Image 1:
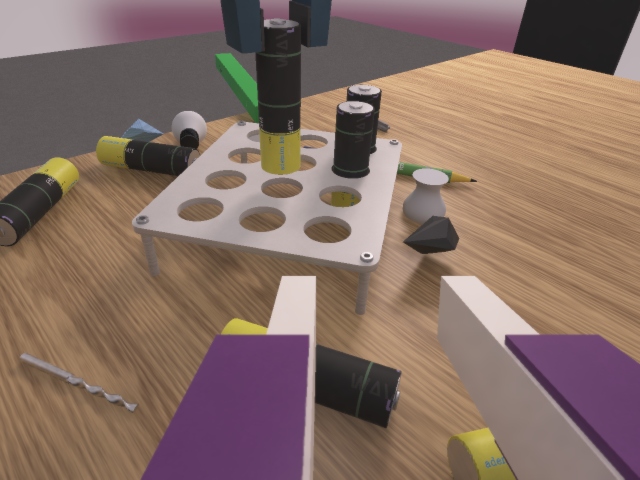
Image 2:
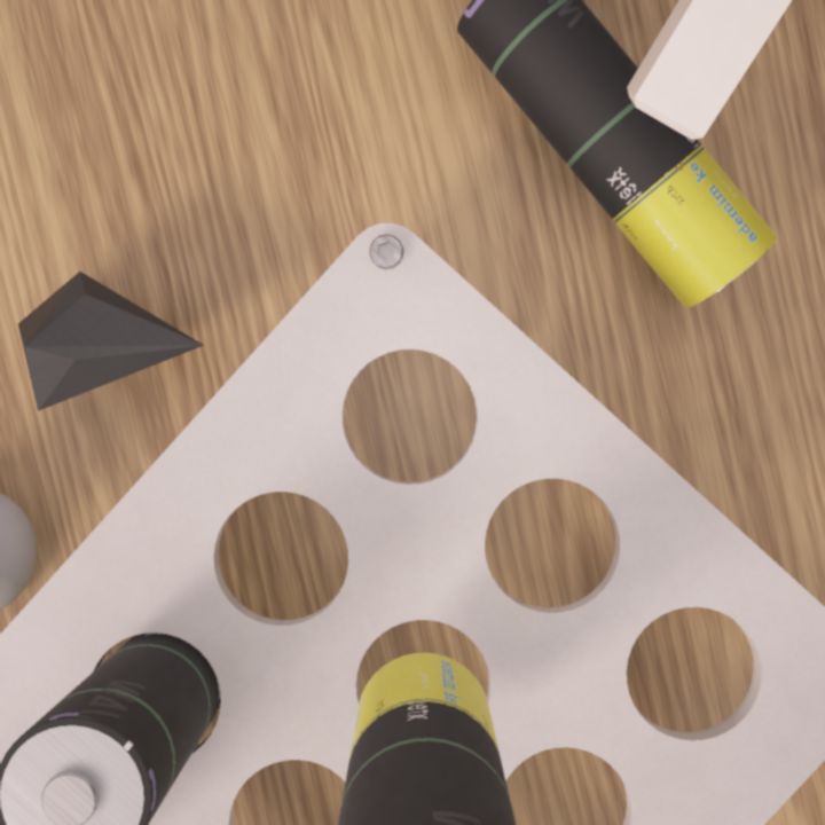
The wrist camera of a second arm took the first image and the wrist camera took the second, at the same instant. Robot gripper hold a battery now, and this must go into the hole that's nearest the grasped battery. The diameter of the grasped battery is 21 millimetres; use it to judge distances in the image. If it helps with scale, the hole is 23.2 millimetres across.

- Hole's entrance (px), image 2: (423, 686)

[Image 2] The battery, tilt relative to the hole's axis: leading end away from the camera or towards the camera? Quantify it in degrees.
0°
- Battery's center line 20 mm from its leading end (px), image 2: (425, 770)
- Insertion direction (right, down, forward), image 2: [0.01, -0.03, 1.00]

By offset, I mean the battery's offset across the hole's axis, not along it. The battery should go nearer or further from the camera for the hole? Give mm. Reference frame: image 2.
Nearer, 1 mm.

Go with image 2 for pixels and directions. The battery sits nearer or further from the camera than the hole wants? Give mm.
Further, 1 mm.
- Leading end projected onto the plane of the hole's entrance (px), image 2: (423, 691)
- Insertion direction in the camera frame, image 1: [-0.04, 0.81, 0.58]
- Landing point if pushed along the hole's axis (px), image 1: (281, 186)
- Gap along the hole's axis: 13 mm
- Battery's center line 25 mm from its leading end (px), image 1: (279, 121)
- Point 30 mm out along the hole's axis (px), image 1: (281, 135)
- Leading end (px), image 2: (423, 717)
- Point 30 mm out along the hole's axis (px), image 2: (424, 756)
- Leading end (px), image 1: (280, 166)
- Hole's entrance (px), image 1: (281, 187)

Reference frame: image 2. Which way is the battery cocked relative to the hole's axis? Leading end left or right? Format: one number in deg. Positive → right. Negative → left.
0
